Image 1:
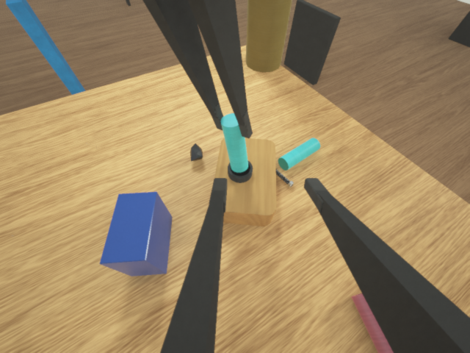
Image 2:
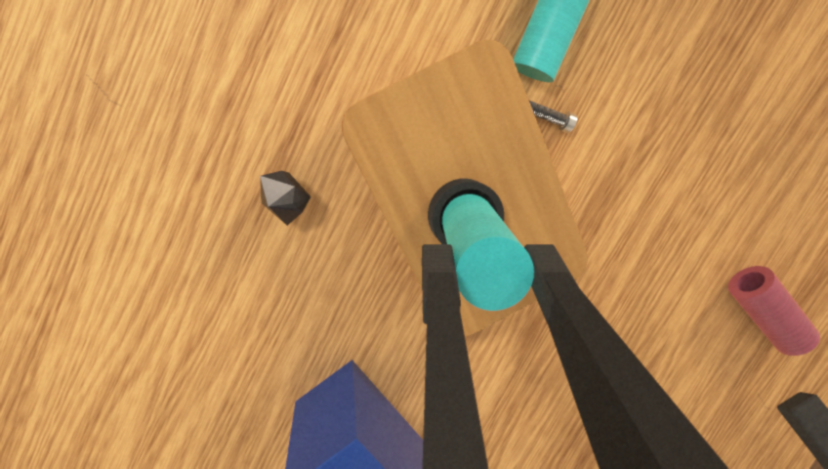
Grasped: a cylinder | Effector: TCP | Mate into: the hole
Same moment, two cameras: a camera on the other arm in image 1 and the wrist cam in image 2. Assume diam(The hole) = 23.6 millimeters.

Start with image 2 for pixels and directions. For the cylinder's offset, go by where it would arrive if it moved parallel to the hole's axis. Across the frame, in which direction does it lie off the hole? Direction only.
left

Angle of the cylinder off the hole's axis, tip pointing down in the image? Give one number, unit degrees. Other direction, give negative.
-1

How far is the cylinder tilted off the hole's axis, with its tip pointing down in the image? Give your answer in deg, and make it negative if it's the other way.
-1

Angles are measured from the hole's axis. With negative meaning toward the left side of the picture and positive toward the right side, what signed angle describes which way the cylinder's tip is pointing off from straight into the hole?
+9°

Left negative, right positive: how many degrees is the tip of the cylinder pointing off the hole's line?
9°
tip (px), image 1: [239, 165]
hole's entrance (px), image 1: [240, 167]
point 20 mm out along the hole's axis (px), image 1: [240, 156]
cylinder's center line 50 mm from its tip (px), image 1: [233, 132]
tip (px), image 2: [468, 220]
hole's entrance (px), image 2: [468, 218]
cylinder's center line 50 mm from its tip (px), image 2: [487, 258]
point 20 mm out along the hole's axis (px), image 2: [483, 230]
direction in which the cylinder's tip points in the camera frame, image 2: [0.00, -0.26, 0.97]
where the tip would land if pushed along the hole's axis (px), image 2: [466, 218]
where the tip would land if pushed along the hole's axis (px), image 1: [239, 167]

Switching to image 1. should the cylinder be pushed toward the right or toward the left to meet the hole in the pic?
toward the right
